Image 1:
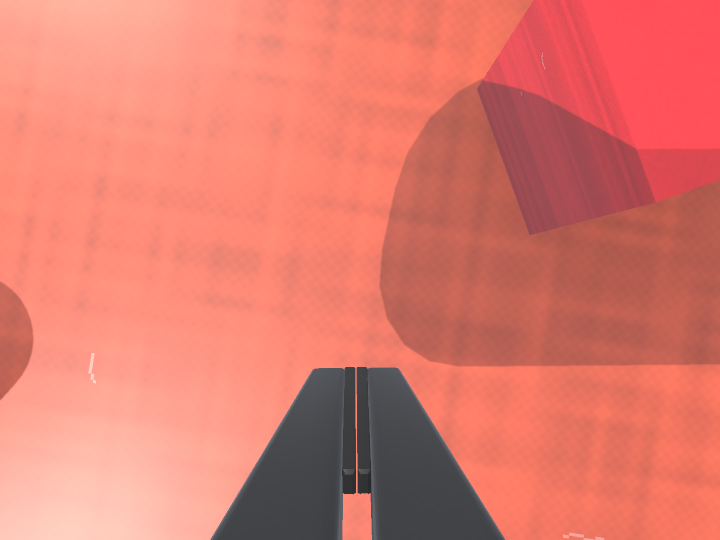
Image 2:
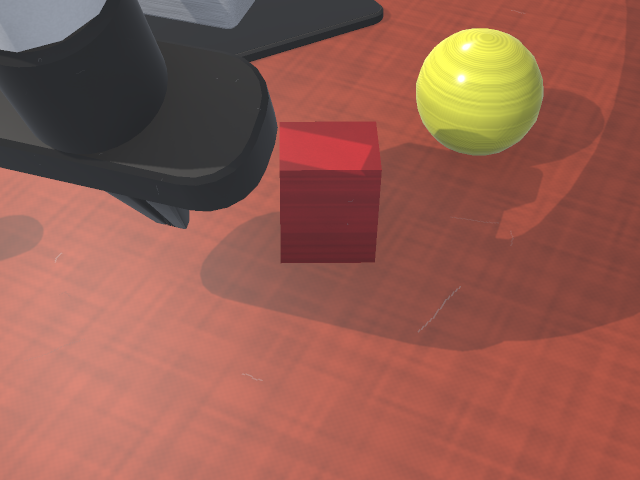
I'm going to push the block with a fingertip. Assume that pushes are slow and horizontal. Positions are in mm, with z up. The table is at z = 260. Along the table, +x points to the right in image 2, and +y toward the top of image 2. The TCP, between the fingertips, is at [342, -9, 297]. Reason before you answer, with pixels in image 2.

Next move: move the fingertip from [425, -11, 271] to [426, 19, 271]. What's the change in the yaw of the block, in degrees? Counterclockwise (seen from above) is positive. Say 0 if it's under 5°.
Center of mass: [327, 193]
Path: [355, 269] to [357, 226]
Looking along the push, its line passes 15 mm right of the center of mass.
Pushing on the right turns it counterclockwise.
Answer: 21
